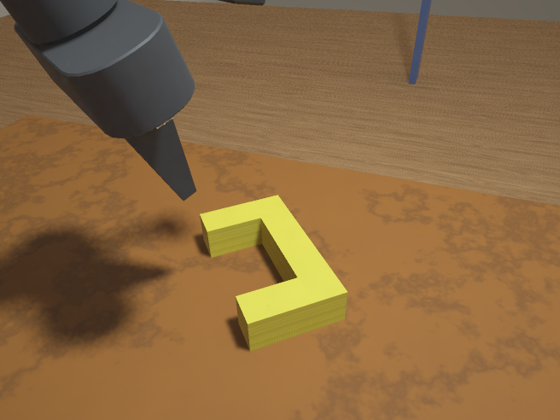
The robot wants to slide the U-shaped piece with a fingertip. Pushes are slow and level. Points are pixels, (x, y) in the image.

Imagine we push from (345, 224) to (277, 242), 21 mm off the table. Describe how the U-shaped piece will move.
It slides, and turns counterclockwise by about 20° (seen from above).

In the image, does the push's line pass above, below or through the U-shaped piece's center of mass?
Above it

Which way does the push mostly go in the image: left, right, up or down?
left
